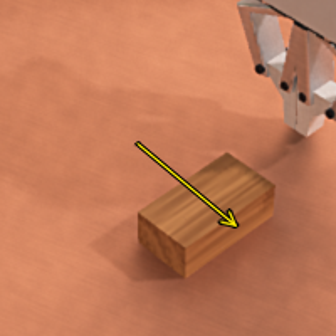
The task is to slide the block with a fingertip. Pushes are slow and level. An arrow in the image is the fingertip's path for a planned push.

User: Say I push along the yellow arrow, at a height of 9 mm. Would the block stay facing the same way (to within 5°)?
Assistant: No.
